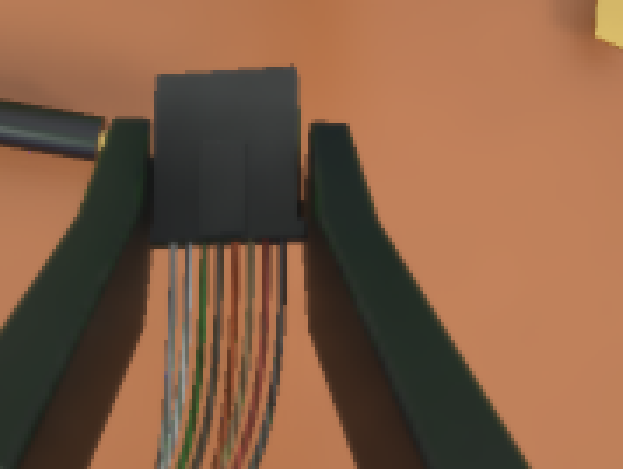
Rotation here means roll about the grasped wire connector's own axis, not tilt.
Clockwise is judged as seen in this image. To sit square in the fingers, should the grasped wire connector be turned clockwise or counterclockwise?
clockwise
